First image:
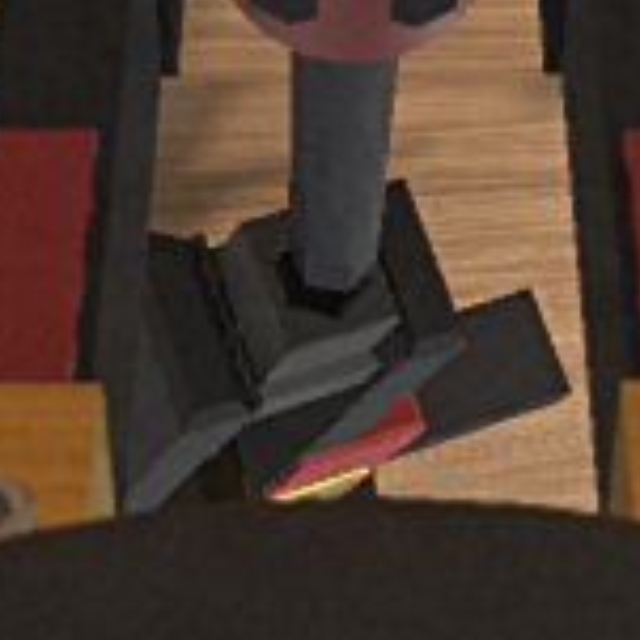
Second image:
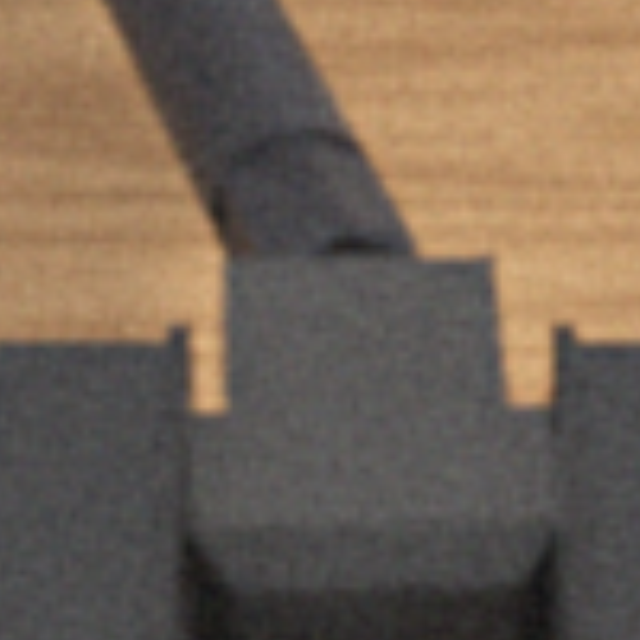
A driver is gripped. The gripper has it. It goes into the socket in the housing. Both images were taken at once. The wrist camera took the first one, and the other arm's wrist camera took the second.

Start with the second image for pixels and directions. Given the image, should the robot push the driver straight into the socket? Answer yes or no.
No. Tilt the driver's back end 13° right and 5° to the near side, pivoting on its tip. Then slide it straight in.
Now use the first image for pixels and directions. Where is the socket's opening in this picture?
(320, 269)
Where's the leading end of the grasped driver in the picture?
(332, 253)
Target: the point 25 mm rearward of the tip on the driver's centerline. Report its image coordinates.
(338, 163)
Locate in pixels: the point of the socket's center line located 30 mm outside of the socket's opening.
(402, 172)
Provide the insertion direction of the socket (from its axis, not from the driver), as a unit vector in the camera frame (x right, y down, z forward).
[-0.28, 0.48, 0.83]
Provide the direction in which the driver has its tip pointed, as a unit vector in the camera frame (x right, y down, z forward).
[-0.04, 0.51, 0.86]
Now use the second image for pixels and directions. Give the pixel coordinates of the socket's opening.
(357, 374)
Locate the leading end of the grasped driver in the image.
(346, 301)
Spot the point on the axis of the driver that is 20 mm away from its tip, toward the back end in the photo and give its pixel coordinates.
(253, 122)
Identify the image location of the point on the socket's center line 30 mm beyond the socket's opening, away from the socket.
(337, 42)
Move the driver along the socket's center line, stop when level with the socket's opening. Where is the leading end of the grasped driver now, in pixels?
(350, 373)
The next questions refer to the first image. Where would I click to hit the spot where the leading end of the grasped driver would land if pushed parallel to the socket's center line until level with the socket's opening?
(318, 270)
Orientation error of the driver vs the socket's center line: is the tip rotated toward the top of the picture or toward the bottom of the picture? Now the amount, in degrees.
Down, 1°
